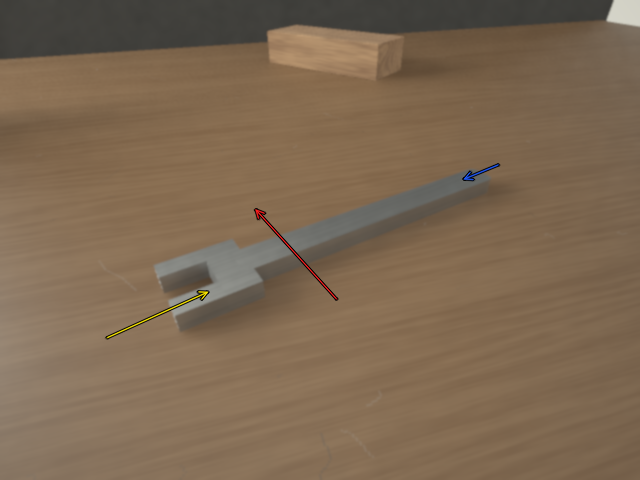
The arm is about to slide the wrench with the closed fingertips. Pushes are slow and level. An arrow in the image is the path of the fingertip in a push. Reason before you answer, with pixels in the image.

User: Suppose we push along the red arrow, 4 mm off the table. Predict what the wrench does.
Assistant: Center of mass: (339, 232)
Path: (336, 299) to (256, 210)
Looking along the push, its line passes 27 mm left of the center of mass.
Pushing on the left turns it clockwise.
Answer: It slides, and turns clockwise by about 30° (seen from above).
